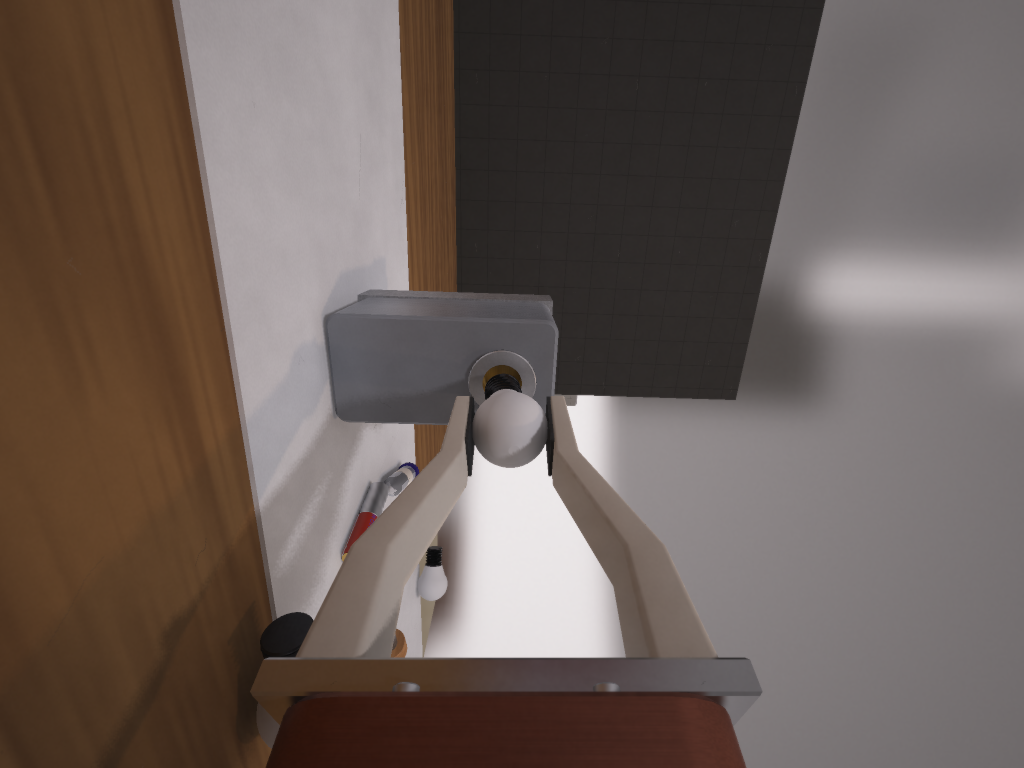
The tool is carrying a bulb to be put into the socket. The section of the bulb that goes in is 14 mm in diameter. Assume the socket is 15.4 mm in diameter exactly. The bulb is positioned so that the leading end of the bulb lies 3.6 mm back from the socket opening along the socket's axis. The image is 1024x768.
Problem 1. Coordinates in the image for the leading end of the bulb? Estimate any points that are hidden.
(502, 389)

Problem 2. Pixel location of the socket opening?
(502, 383)

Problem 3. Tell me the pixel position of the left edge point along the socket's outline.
(482, 382)

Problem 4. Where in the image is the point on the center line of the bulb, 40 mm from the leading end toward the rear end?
(513, 447)

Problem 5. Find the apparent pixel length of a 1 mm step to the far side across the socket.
2.4

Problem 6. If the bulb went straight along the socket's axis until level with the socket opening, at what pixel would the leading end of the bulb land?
(502, 386)

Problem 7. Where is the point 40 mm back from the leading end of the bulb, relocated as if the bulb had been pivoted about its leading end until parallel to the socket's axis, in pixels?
(499, 434)

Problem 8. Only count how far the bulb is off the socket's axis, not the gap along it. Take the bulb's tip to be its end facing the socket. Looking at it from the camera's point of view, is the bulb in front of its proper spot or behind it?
behind

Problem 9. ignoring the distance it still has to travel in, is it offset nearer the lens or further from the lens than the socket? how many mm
further from the lens, 0.9 mm

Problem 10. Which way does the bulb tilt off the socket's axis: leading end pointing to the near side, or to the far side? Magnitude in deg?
Near side, 6°

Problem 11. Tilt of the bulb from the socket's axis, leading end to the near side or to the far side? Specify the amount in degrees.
Near side, 6°

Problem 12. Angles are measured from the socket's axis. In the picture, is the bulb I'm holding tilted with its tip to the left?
Yes

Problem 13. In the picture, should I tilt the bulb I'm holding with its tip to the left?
No
